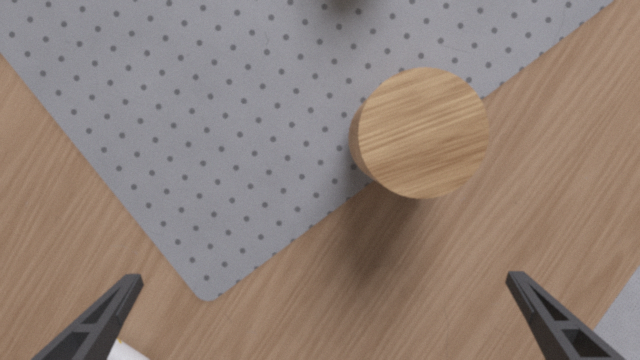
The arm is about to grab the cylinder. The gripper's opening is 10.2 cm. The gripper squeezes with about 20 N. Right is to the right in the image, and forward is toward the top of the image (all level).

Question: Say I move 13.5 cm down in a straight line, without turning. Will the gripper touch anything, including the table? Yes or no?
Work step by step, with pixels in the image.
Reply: Path of the gripper's tip: (323, 278) to (323, 206)
Height above the table: 11.9 cm to -1.6 cm
After 11.9 cm, a finger hits the table at (230, 214).
Answer: Yes
